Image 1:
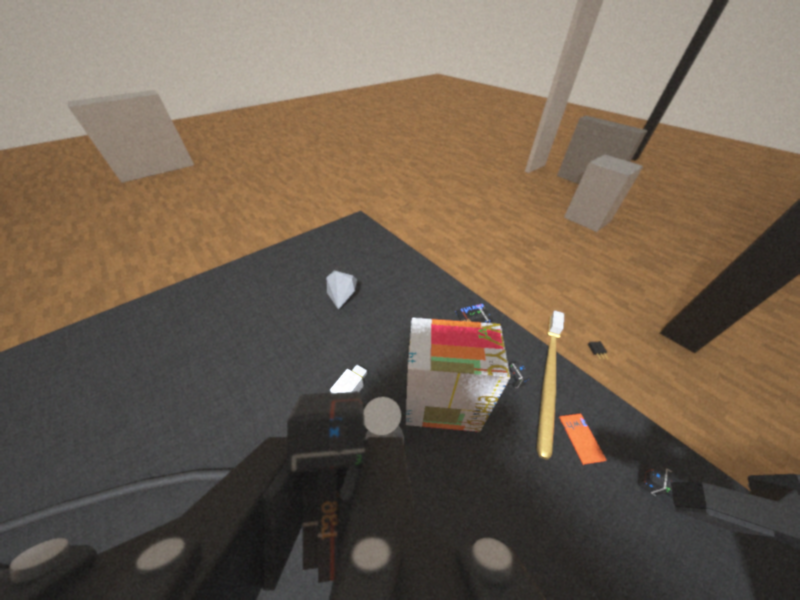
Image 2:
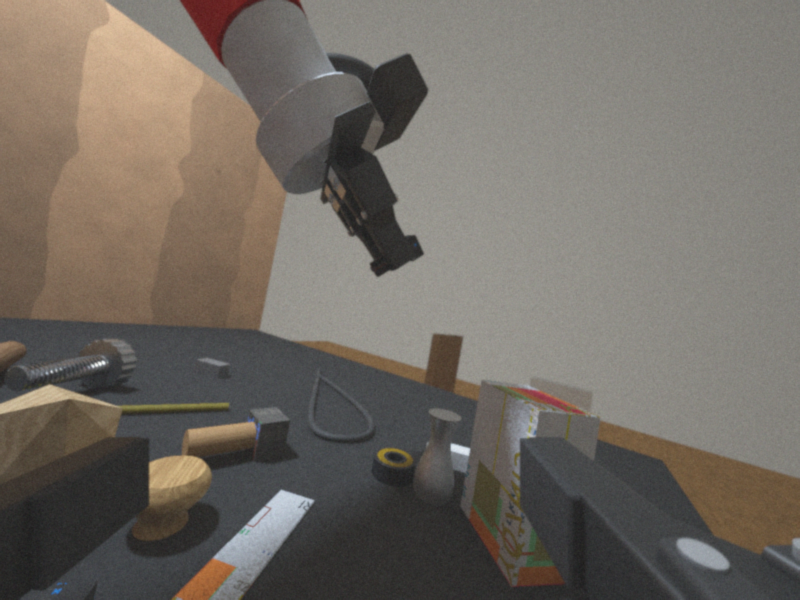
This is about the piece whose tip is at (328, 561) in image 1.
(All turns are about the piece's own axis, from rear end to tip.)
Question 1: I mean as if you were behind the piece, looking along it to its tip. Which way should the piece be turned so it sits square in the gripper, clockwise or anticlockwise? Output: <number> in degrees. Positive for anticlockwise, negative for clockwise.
-10.3
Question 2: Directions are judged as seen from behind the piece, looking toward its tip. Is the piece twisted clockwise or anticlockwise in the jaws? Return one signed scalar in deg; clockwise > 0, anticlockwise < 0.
-10.3
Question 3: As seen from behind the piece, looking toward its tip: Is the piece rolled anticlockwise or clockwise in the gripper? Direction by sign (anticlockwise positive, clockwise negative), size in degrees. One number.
10.3
